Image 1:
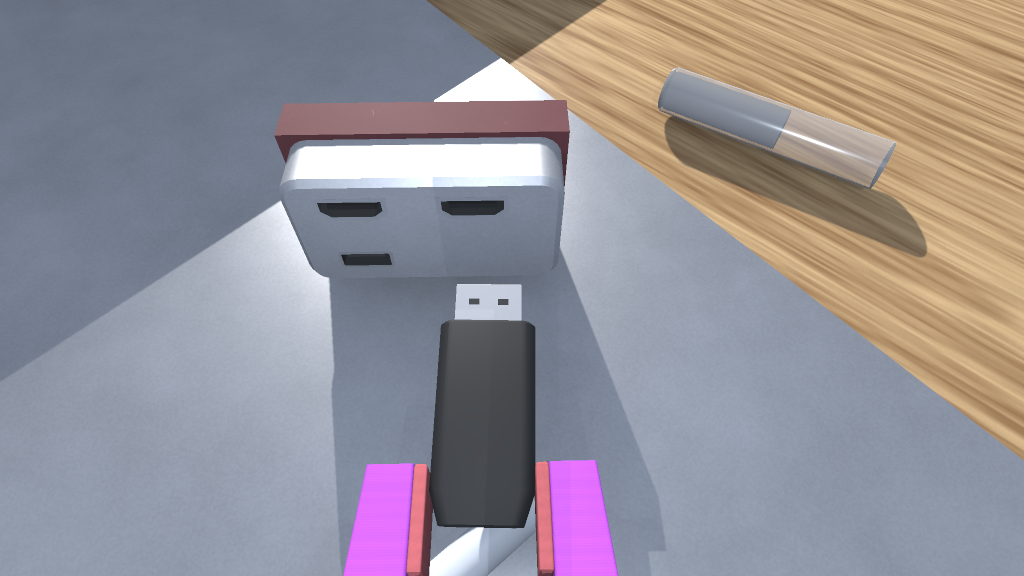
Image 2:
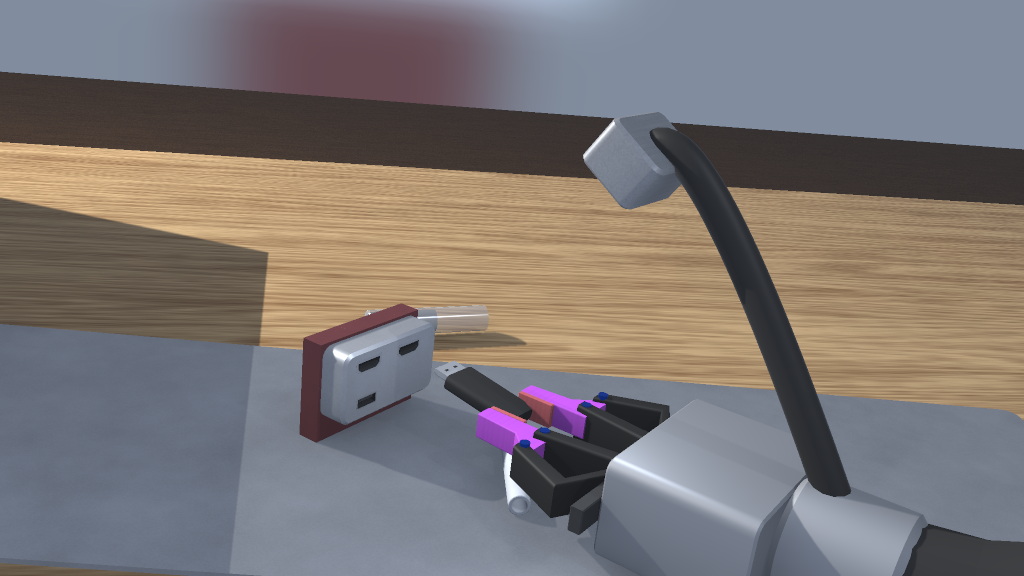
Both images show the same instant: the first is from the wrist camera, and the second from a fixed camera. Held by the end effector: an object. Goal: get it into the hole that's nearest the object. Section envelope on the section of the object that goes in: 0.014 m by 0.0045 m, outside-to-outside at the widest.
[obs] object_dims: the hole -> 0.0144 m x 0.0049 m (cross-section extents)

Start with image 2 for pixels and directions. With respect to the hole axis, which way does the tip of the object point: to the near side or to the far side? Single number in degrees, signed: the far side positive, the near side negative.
-3.1
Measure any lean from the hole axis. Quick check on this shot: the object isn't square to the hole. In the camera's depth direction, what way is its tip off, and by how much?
Toward the camera, 3.1°
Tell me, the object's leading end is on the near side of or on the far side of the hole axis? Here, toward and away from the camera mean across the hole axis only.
Far side
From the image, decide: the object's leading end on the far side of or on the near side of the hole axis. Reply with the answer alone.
Far side
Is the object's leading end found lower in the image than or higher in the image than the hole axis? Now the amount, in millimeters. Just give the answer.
2.3 mm lower
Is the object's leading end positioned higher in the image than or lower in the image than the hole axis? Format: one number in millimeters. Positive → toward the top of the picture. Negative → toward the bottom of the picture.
-2.3
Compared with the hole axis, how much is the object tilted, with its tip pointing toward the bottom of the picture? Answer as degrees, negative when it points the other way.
-9.3
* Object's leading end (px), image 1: (489, 288)
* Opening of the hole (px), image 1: (472, 208)
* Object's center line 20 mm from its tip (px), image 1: (486, 376)
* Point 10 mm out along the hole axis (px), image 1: (472, 241)
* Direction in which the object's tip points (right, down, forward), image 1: [0.02, -0.90, 0.43]
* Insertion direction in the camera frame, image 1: [-0.02, -0.82, 0.57]
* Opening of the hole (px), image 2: (408, 348)
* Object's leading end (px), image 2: (443, 368)
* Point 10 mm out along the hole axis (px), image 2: (424, 354)
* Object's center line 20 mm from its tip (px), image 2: (474, 388)
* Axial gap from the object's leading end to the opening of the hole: 19.3 mm
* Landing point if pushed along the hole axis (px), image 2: (413, 355)
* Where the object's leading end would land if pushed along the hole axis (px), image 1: (490, 221)
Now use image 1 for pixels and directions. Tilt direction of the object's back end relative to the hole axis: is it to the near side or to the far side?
Far side
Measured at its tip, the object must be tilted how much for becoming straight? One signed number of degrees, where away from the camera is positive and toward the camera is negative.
+9.7°
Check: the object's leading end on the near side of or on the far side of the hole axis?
Far side
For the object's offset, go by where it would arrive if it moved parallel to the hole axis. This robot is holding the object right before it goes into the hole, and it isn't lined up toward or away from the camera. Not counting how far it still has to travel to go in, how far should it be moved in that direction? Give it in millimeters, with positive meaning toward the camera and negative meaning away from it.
+4.6 mm
